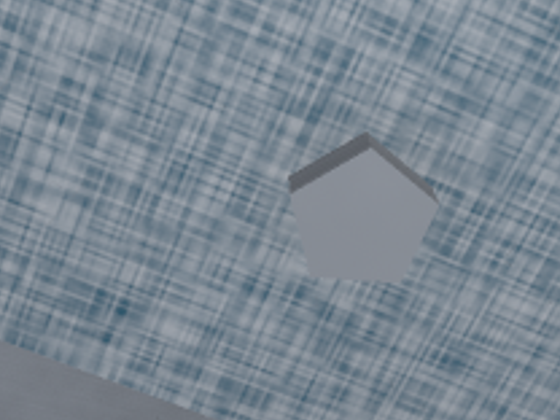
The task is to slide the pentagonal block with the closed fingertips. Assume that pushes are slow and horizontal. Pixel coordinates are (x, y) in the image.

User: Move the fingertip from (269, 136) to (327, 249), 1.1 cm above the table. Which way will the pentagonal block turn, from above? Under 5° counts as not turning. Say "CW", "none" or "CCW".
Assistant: CCW
